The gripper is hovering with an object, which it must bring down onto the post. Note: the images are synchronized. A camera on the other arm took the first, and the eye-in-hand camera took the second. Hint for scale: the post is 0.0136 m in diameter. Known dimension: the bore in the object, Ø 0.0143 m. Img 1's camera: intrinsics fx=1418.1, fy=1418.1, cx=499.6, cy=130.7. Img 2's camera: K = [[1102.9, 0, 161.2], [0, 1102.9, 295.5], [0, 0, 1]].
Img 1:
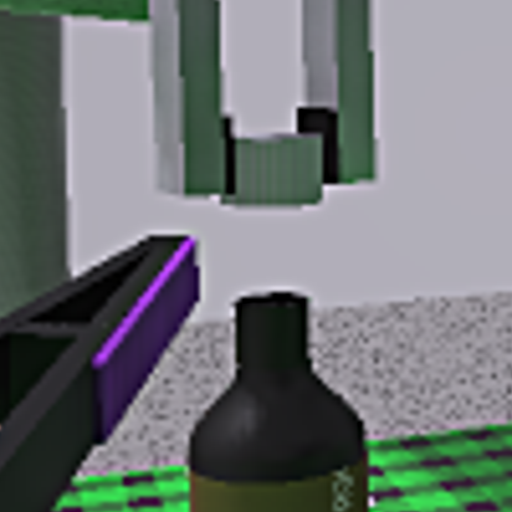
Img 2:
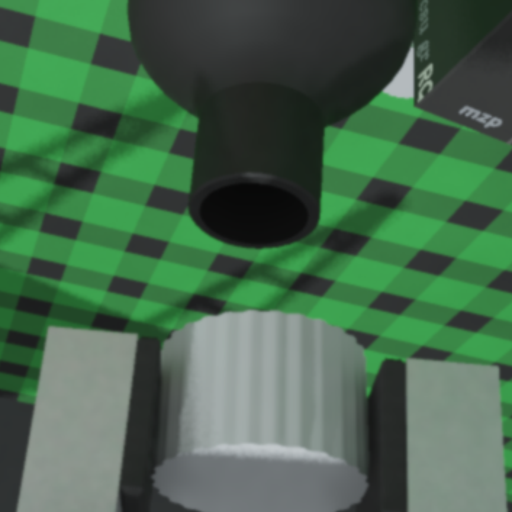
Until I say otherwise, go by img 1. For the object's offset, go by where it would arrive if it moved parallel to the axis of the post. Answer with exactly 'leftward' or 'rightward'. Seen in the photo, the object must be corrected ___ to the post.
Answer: leftward

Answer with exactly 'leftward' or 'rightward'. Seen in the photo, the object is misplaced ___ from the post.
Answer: rightward

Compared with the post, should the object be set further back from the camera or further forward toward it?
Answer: Further forward

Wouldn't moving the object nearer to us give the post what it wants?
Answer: Yes

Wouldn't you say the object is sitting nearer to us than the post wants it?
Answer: No

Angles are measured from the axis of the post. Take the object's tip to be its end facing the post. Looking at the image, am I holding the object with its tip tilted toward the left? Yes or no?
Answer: Yes

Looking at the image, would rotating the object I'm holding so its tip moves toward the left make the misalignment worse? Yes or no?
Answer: Yes
